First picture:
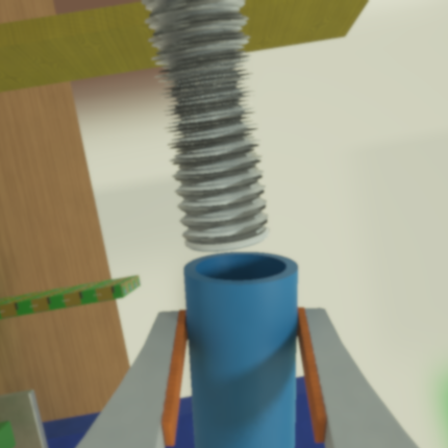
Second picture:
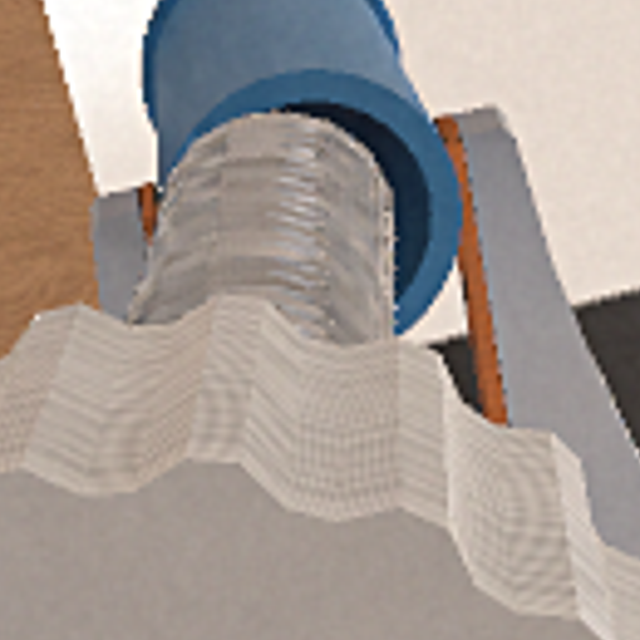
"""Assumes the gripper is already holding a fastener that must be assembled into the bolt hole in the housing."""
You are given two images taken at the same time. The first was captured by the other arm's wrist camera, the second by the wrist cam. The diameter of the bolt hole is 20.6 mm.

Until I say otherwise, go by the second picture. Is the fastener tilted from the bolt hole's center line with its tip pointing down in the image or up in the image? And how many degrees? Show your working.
Tip at [277, 224]
50 mm back along its center line: [244, 447]
If it were straight, that would be at [320, 419]
The difference has a component of 28.5 px down in the image
At about 14.69 px/mm, that's 28.5 / 14.69 = 1.9 mm
Its rear end leans asin(1.9 / 50) = 2° that way, so its tip points up in the image
=> Up, 2°
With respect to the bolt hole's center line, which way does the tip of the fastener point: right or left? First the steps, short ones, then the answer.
Tip at [277, 224]
50 mm back along its center line: [244, 447]
If it were straight, that would be at [320, 419]
The difference has a component of 74.9 px left
At about 15.47 px/mm, that's 74.9 / 15.47 = 4.8 mm
Its rear end leans asin(4.8 / 50) = 6° that way, so its tip points right
=> Right
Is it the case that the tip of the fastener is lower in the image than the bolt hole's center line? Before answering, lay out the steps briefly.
Tip at [277, 224], bolt hole at [311, 222]
Gap along the axis ≈ 5.6 mm
Pushed straight in, it lands at [273, 208]
Its miss has a component of 14.3 px up in the image
Scale that way ≈ 11.53 px/mm
Offset = 14.3 / 11.53 = 1.2 mm
=> No
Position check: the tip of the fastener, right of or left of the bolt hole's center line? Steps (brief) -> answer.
Tip at [277, 224], bolt hole at [311, 222]
Gap along the axis ≈ 5.6 mm
Pushed straight in, it lands at [273, 208]
Its miss has a component of 38.3 px left
Scale that way ≈ 11.68 px/mm
Offset = 38.3 / 11.68 = 3.3 mm
=> Left
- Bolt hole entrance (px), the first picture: [240, 266]
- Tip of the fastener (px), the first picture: [227, 240]
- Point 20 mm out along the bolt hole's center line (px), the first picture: [238, 175]
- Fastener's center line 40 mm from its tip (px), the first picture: [199, 40]
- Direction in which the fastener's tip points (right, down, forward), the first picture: [0.12, 0.91, 0.39]
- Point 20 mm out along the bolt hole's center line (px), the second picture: [329, 286]
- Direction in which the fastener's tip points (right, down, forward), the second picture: [0.06, -0.44, 0.89]
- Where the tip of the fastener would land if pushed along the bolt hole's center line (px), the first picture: [228, 264]
